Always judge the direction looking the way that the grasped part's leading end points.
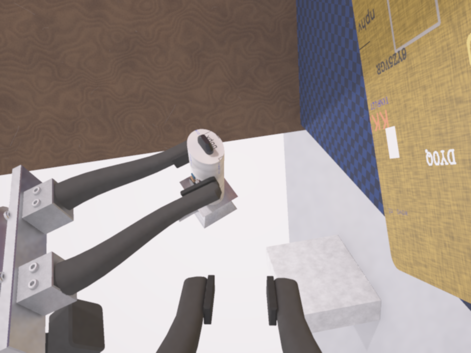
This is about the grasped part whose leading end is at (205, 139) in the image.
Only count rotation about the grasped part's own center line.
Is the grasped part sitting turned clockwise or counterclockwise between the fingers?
Clockwise
